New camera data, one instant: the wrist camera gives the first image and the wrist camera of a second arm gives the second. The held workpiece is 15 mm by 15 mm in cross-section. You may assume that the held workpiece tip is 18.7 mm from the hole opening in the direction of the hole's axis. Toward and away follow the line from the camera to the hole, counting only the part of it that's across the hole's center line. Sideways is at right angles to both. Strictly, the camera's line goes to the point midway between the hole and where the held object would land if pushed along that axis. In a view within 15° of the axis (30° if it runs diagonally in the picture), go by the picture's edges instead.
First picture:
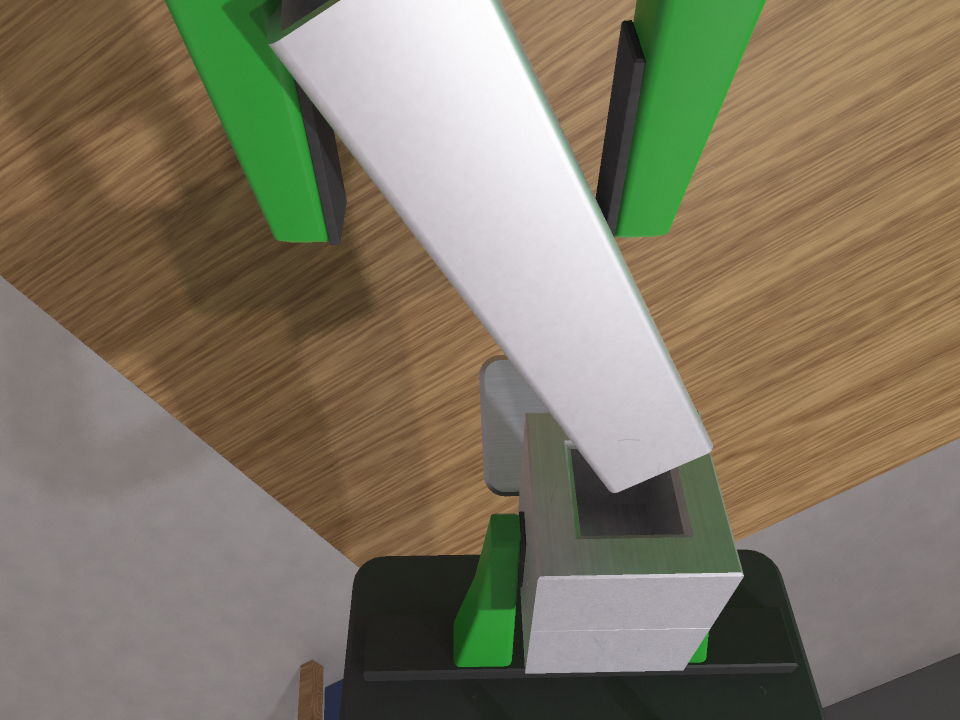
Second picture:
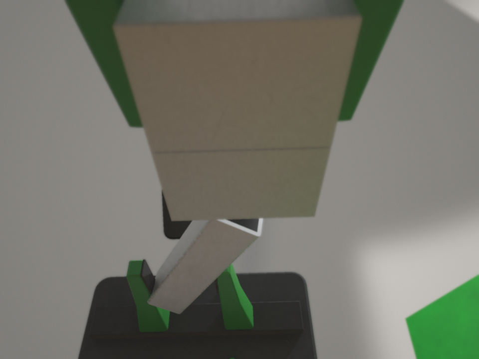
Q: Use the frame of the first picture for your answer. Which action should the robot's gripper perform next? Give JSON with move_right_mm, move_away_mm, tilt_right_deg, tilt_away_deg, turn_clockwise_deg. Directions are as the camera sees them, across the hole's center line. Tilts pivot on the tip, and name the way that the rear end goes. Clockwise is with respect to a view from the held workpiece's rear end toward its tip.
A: {"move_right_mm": -0.1, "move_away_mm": 2.1, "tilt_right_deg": 24, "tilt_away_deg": 12, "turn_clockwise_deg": 10}

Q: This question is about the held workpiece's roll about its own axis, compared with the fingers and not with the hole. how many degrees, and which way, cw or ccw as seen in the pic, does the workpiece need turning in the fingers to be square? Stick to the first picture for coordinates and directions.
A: 11° cw

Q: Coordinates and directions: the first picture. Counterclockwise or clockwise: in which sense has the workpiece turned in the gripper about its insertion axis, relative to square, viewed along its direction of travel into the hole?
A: Counterclockwise
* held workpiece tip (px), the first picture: (643,429)
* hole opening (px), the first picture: (625,486)
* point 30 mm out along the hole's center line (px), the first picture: (660,365)
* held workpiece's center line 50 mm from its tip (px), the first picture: (481,161)
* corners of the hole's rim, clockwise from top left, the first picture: (571,445), (666,443), (685,530), (581,532)
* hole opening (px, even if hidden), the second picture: (241,167)
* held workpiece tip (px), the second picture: (240,206)
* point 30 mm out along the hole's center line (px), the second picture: (243,233)
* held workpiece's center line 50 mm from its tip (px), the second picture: (184,273)
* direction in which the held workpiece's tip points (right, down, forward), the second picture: [0.43, -0.57, -0.70]
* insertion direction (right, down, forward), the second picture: [-0.02, -0.65, -0.76]
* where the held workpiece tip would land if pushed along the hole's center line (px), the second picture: (238,161)
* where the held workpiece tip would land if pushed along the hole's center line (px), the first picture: (623,497)

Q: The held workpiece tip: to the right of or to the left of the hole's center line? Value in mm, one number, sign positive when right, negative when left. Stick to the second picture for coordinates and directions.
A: -0.7
